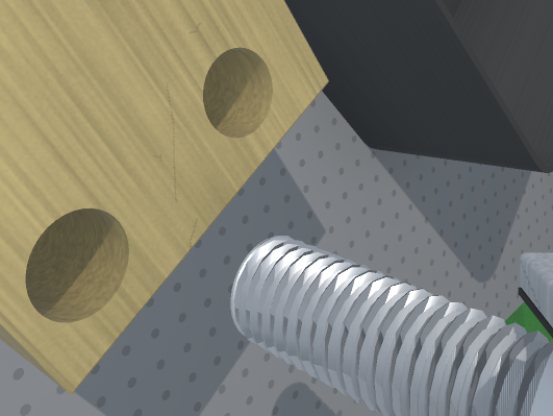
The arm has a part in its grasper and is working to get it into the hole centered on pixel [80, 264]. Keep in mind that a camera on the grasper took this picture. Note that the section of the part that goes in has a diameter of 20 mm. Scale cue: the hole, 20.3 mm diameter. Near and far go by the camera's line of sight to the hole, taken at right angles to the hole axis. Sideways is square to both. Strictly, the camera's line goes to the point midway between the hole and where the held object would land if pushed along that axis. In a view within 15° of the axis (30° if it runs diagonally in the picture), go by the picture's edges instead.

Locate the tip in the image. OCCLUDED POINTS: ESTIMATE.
[268, 286]

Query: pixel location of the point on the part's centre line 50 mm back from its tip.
[507, 398]

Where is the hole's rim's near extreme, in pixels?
[33, 246]

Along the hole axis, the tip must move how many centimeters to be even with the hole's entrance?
2.03 cm

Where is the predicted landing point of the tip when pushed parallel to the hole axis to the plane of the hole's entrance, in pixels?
[204, 262]

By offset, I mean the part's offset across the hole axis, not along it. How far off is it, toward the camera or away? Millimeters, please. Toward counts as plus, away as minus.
-27.4 mm

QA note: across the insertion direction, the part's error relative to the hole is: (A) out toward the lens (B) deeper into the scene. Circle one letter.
B

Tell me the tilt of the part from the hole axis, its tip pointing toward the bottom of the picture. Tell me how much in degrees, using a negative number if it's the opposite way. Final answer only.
-3.0
